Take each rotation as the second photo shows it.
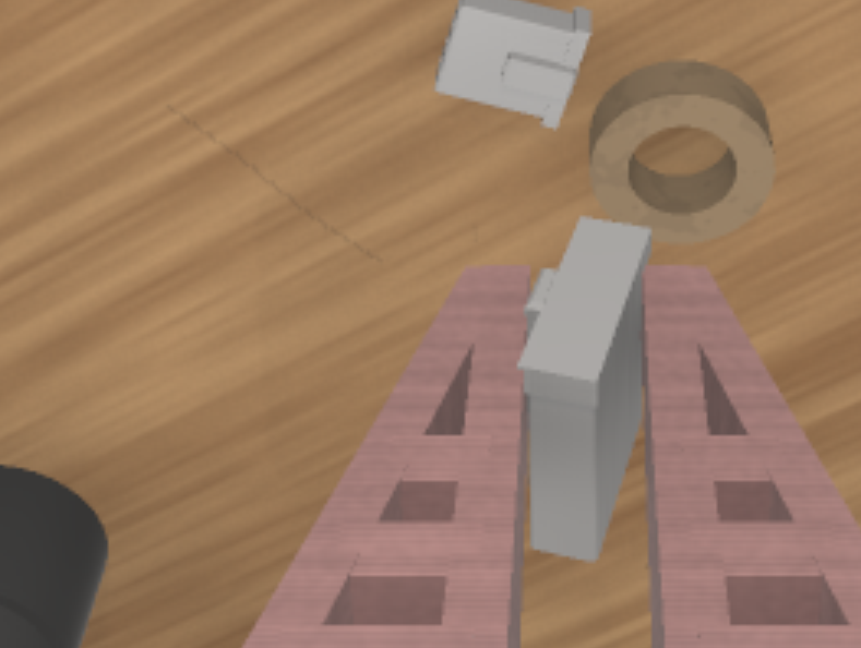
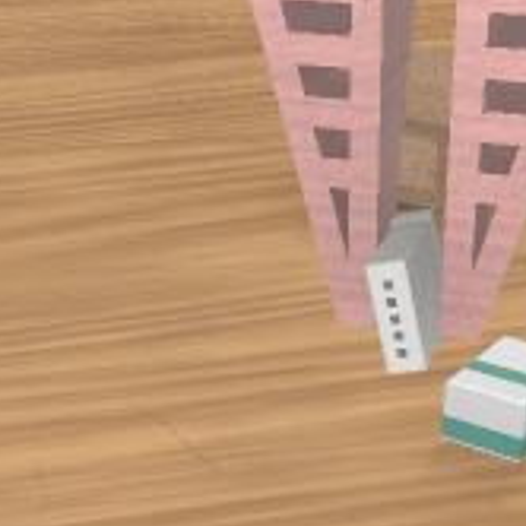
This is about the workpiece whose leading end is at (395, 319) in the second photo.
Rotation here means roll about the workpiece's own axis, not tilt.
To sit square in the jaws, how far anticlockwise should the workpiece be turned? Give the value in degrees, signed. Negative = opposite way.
-15
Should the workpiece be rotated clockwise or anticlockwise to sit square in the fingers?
Clockwise
